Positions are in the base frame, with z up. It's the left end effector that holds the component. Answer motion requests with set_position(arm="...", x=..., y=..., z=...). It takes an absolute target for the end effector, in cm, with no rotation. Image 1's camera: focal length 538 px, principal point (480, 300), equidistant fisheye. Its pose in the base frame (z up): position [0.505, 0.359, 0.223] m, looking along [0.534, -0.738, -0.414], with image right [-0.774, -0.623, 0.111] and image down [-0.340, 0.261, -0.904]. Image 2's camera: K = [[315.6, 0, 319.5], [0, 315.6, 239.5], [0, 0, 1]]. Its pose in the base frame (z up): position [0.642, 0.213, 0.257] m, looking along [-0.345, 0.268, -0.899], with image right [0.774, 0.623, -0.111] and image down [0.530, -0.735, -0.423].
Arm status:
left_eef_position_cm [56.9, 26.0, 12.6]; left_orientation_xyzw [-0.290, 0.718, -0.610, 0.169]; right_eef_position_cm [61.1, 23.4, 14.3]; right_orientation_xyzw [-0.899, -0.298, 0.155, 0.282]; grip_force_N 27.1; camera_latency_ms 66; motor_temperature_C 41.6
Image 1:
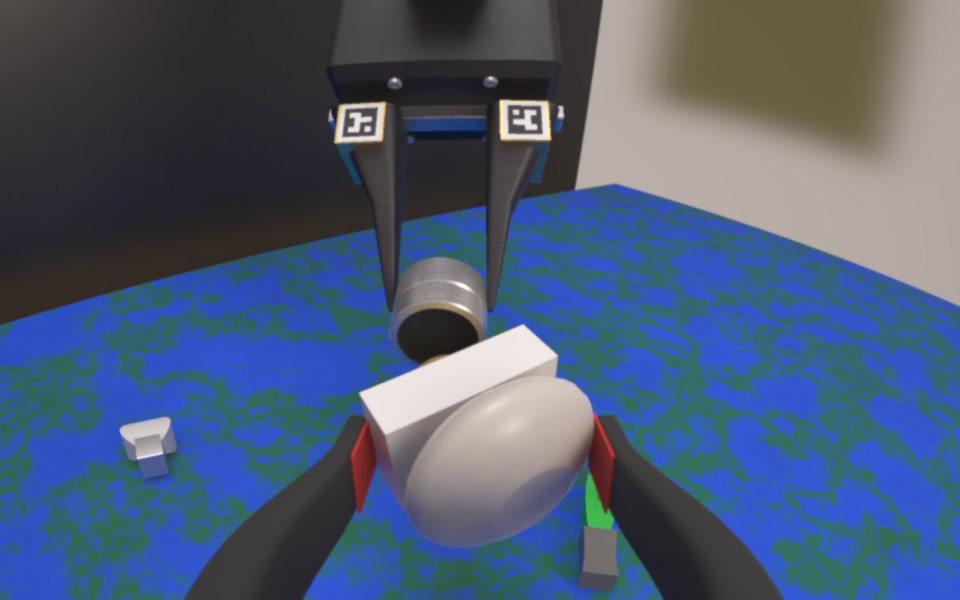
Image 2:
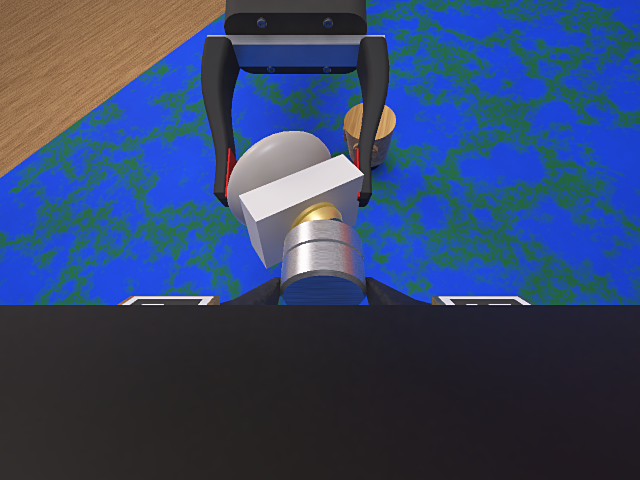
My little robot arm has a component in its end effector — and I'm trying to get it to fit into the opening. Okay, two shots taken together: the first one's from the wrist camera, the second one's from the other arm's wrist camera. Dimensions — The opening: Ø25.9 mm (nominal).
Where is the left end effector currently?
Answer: [56.9, 26.0, 12.6]
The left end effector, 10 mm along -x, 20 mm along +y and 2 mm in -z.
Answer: set_position(arm="left", x=55.9, y=28.0, z=12.4)
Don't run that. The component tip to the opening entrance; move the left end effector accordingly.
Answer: set_position(arm="left", x=57.5, y=25.3, z=13.6)
